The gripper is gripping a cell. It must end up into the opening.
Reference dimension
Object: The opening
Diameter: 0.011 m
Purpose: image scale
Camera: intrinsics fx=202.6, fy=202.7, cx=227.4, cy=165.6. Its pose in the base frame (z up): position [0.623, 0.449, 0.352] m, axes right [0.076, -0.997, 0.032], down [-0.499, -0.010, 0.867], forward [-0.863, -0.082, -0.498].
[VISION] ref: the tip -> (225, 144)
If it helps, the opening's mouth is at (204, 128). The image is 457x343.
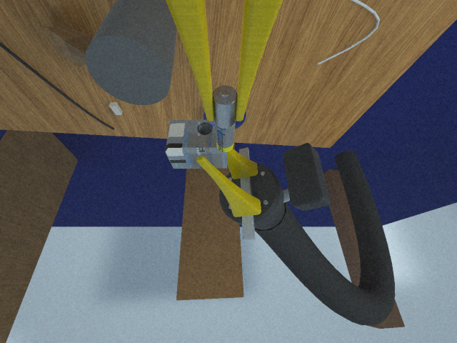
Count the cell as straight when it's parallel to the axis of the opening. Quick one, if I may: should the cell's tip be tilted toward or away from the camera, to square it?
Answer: Toward

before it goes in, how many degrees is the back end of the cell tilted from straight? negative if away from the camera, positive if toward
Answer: +5.7°

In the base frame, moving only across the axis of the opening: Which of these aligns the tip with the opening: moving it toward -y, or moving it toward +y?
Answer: +y

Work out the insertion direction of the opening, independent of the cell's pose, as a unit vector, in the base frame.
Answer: [-1.00, -0.08, -0.03]

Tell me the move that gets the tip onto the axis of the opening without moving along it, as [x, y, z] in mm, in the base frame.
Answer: [-0.5, 13.4, -18.4]

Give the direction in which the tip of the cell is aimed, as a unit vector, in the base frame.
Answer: [-0.99, -0.07, -0.13]

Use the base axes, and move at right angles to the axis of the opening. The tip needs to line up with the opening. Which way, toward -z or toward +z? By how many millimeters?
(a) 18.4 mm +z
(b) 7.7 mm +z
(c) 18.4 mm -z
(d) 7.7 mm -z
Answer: c

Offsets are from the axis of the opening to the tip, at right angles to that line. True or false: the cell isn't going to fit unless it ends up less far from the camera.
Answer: False

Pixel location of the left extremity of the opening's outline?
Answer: (197, 129)

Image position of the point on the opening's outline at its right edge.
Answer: (212, 127)

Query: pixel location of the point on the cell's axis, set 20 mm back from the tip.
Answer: (225, 126)

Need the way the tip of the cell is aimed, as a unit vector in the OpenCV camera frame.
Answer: [-0.01, 0.38, 0.92]

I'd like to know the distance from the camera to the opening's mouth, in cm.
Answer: 14.2 cm

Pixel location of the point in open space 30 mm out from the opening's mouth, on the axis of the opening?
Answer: (199, 94)

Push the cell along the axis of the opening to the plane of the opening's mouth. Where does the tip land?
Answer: (225, 150)

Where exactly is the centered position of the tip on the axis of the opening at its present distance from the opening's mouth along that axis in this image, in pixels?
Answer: (204, 122)
